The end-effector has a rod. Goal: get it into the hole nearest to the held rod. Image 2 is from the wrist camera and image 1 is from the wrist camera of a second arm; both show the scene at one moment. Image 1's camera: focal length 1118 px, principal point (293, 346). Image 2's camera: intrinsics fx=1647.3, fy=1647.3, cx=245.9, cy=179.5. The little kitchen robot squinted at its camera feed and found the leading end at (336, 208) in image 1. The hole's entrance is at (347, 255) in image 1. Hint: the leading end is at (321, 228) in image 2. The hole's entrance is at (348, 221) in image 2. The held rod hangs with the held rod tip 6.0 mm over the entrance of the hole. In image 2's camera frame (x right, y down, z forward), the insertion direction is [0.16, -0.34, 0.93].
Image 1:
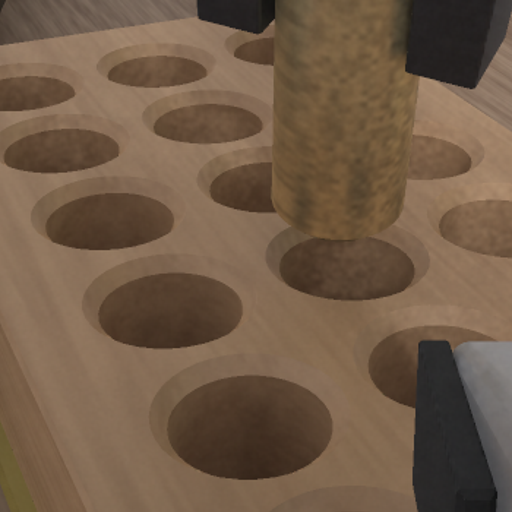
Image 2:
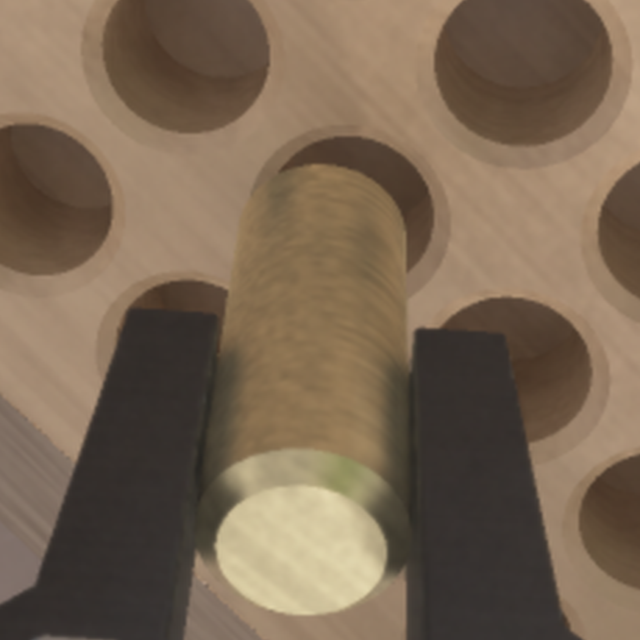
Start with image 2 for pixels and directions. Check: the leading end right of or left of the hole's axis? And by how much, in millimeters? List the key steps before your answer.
Leading end at (321, 228), hole at (348, 221)
Gap along the axis ≈ 6.0 mm
Pushed straight in, it lands at (328, 207)
Its miss has a component of 23.0 px left
Scale that way ≈ 9.2 px/mm
Offset = 23.0 / 9.2 = 2.5 mm
Answer: 2.5 mm left
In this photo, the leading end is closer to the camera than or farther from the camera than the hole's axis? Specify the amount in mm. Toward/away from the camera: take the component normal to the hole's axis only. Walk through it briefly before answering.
Image 2: leading end at (321, 228), hole at (348, 221)
Image 1: leading end at (336, 208), hole at (347, 255)
Let g be the gap along the axis, d the offset away from image 2's camera, and s the offset to the right in image 2
s ≈ -2.5 mm
In image 2 it looks 1.4 mm out along the axis: 0.38 g + 0.93 d + 0.02 s = 1.4
In image 1 it looks 6.2 mm out along the axis: 0.86 g - 0.44 d - 0.26 s = 6.2
Solving: g = 6.0 mm, d = -0.9 mm
Answer: 0.9 mm closer
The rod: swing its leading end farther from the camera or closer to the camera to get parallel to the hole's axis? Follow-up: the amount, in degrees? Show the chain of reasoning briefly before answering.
Leading end at (321, 228)
30 mm back along its center line: (310, 402)
If it were straight, that would be at (282, 352)
The difference has a component of 42.4 px farther from the camera
At about 9.97 px/mm, that's 42.4 / 9.97 = 4.3 mm
Its rear end leans asin(4.3 / 30) = 8° that way, so its leading end points closer to the camera
Answer: 8° farther
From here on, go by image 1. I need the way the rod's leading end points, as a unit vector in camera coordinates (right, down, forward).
[-0.03, 0.69, 0.72]
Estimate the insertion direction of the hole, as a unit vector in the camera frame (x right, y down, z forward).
[-0.01, 0.82, 0.58]
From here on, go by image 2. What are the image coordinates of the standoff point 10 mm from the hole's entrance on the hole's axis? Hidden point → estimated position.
(338, 256)
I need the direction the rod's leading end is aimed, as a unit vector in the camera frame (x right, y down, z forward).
[0.07, -0.50, 0.86]
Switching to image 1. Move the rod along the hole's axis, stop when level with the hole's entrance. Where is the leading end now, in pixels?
(335, 247)
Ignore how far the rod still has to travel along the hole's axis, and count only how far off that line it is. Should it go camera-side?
Yes.
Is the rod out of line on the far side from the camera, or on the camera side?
On the far side from the camera, 2.1 mm.
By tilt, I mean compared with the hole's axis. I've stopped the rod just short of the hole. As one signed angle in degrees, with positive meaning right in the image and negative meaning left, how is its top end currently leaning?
2°
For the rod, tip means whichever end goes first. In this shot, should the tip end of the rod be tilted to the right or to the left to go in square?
It should be tilted to the right.
